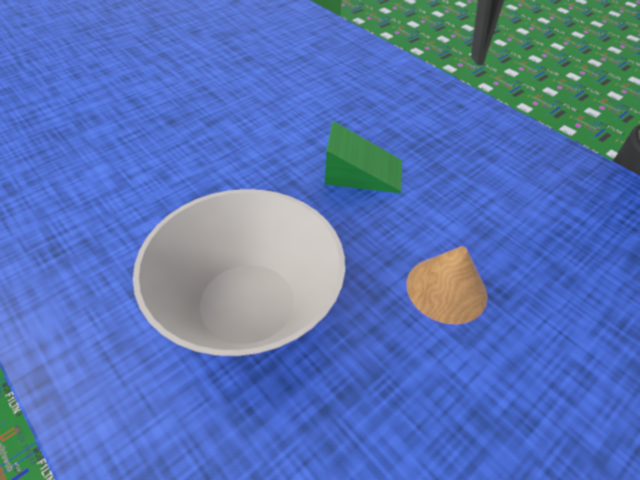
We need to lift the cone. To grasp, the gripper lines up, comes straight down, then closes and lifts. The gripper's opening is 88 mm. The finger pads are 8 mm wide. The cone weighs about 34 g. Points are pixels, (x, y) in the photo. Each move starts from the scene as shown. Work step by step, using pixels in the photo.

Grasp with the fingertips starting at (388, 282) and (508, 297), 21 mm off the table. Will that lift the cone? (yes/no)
Way in: clear.
The fingers overlap it by 13 mm from their tips.
They meet a corner or a slope.
That's too steep for friction to hold.
Answer: no

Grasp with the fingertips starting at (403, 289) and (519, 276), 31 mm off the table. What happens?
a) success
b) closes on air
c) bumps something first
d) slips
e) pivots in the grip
Way in: clear.
The fingers overlap it by 3 mm from their tips.
They meet a corner or a slope.
That's too steep for friction to hold.
Answer: d
